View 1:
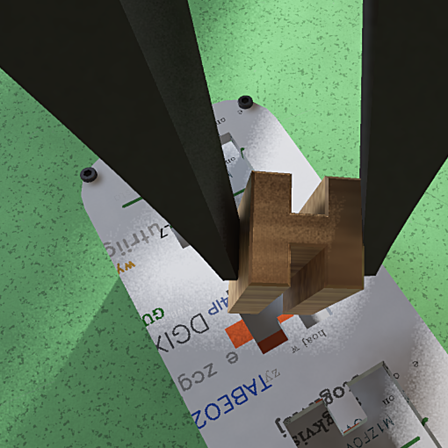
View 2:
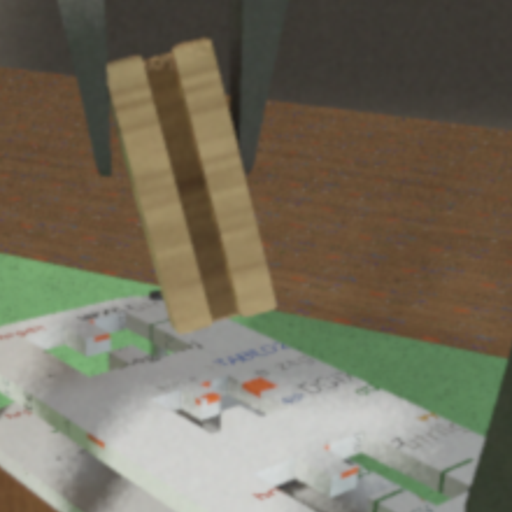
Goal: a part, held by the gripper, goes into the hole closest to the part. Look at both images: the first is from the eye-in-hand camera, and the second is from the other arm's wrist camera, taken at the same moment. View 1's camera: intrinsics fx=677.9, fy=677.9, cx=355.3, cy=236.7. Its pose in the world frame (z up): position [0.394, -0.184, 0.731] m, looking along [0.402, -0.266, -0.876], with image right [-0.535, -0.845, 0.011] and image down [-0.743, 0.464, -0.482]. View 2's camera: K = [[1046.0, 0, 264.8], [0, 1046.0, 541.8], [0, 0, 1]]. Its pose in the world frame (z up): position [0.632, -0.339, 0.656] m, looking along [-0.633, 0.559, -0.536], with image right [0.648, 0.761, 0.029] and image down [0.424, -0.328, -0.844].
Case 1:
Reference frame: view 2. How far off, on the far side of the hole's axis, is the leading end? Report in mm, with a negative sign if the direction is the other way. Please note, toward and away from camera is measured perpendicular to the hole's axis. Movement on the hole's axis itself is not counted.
0.3
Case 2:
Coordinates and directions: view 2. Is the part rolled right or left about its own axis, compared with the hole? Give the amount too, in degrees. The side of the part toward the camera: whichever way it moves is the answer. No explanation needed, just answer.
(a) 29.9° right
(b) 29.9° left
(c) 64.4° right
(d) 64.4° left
b
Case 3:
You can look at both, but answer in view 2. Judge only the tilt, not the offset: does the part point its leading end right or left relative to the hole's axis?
Right
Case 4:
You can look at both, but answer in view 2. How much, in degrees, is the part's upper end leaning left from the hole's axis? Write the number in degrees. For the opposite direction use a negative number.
15.5
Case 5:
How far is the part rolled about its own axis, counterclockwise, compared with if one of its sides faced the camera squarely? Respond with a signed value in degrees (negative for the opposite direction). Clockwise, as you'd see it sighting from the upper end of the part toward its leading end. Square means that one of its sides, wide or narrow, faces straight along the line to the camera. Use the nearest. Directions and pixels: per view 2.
5.2
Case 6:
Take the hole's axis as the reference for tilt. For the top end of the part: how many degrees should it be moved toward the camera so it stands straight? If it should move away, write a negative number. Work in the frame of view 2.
+15.2°
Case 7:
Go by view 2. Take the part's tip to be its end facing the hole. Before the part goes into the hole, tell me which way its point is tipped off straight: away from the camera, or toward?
Toward
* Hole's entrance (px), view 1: (279, 302)
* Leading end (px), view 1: (270, 272)
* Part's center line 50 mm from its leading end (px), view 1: (307, 231)
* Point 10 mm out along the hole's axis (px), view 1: (275, 287)
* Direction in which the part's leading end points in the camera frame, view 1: [-0.25, 0.20, 0.95]
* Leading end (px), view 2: (222, 318)
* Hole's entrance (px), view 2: (220, 403)
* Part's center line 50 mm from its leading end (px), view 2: (155, 67)
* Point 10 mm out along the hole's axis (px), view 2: (220, 360)
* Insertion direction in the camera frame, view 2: [-0.03, 0.84, 0.54]
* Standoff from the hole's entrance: 19.2 mm
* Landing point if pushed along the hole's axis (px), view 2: (221, 402)
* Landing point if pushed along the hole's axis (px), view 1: (277, 303)
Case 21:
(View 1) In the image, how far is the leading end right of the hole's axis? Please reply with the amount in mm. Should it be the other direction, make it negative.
-0.4
